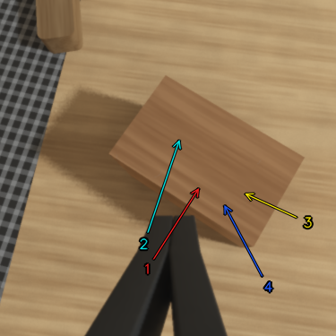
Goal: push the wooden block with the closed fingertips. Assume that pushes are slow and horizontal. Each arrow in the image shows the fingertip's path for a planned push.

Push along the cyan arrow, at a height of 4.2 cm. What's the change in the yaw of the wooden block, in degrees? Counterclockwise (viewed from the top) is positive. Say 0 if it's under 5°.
-38
